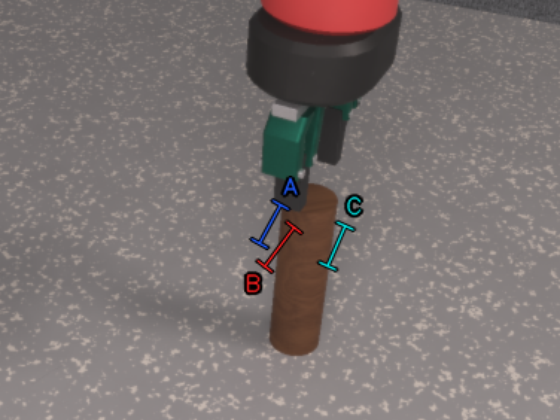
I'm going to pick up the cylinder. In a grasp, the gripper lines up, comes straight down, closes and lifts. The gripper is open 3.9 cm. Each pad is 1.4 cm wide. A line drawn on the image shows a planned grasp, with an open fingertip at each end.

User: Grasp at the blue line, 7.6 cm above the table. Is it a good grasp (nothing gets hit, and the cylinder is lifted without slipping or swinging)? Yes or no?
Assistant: No
